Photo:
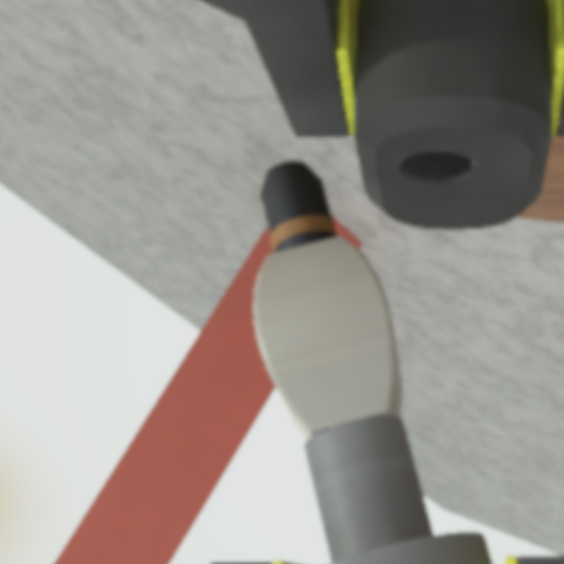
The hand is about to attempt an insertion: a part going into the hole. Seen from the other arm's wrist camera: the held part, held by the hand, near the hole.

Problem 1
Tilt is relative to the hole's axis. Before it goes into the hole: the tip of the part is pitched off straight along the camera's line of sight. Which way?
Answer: Away from the lens

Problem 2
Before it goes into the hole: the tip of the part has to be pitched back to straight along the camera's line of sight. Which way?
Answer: Toward the lens

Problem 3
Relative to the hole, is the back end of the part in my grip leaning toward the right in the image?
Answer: Yes

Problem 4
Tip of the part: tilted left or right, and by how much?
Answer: Left by 15°

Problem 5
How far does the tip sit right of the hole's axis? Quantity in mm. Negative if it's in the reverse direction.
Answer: -14.6

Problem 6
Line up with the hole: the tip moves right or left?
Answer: right
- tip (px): (287, 172)
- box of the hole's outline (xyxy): [401, 153, 473, 181]
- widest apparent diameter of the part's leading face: 44 px
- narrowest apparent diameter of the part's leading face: 21 px
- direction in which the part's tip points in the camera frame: [-0.27, -0.90, 0.34]

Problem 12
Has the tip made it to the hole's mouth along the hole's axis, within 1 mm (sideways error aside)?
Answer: yes
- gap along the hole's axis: 0.7 mm
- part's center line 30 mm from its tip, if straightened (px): (274, 480)
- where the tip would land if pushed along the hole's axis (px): (287, 165)
